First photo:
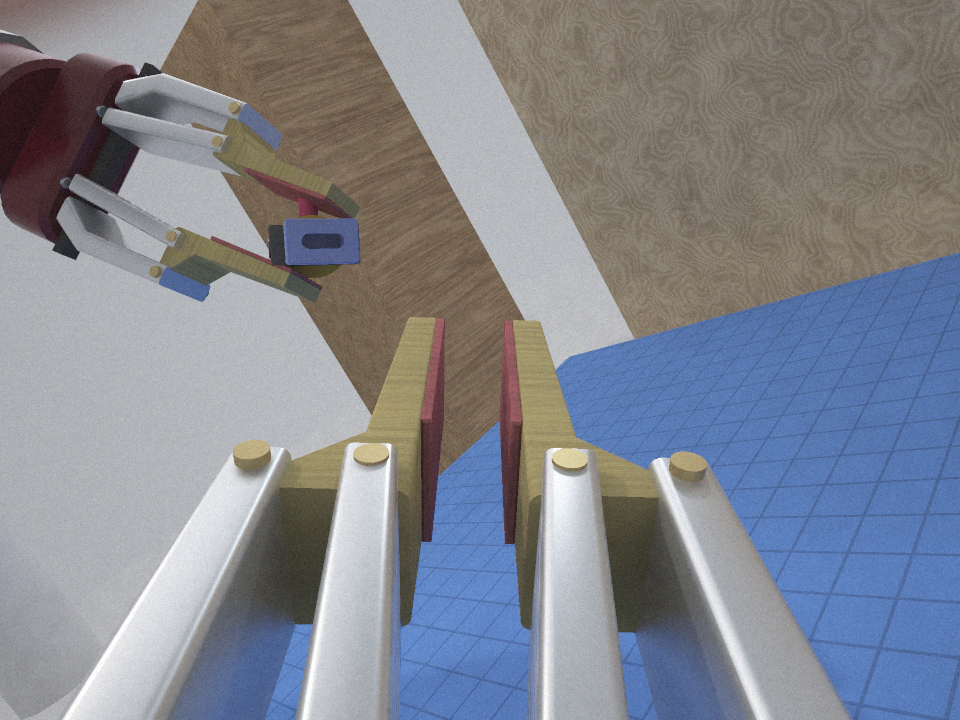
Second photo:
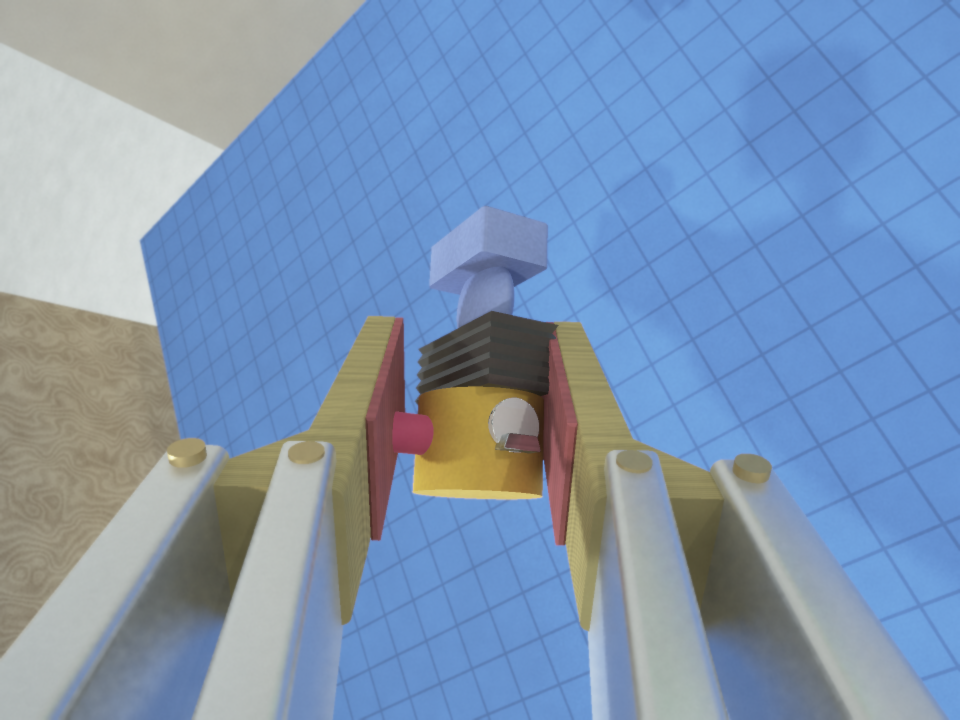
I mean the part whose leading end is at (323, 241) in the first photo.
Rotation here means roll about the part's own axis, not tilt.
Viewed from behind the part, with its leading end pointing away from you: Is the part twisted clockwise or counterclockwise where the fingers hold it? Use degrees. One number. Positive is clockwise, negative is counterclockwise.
28
